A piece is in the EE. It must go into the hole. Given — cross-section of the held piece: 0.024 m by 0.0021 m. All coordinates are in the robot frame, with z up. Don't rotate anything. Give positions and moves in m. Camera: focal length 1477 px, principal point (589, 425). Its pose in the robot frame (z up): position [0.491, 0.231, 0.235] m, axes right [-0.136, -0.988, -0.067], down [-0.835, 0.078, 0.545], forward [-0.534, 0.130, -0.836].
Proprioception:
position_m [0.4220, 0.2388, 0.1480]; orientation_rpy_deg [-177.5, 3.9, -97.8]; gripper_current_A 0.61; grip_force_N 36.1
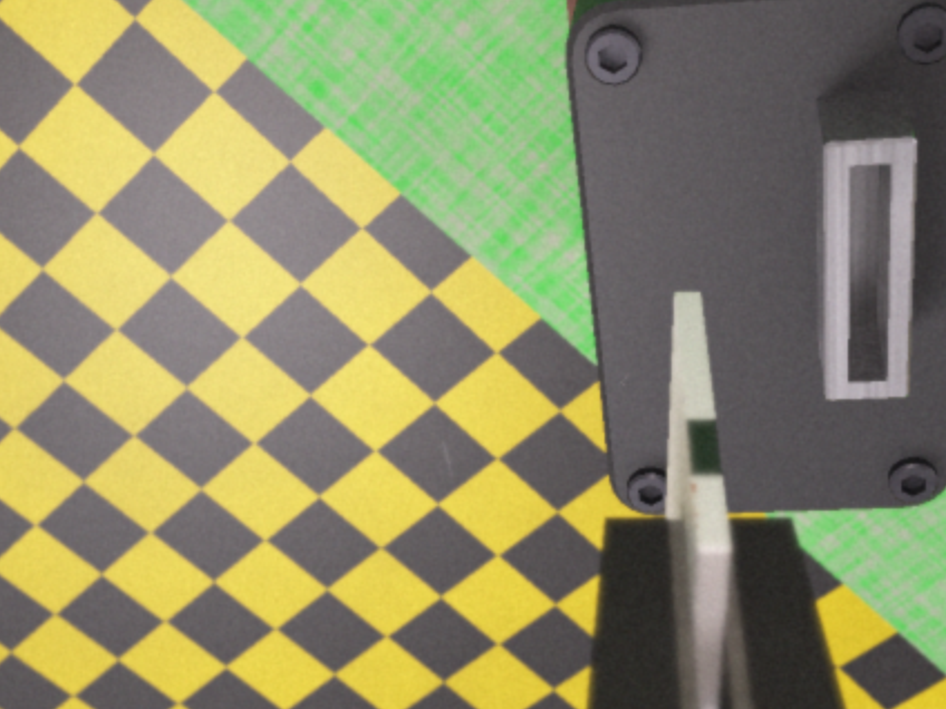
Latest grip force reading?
36.1 N
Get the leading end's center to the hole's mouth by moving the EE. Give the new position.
[0.4141, 0.2200, 0.1117]
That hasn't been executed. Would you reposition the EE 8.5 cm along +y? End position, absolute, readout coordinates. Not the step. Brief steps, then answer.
Now at [0.4220, 0.2388, 0.1480]
Move by [0.0000, 0.0850, 0.0000]
x: 0.4220 + 0.0000 = 0.4220
y: 0.2388 + 0.0850 = 0.3238
z: 0.1480 + 0.0000 = 0.1480
Answer: [0.4220, 0.3238, 0.1480]
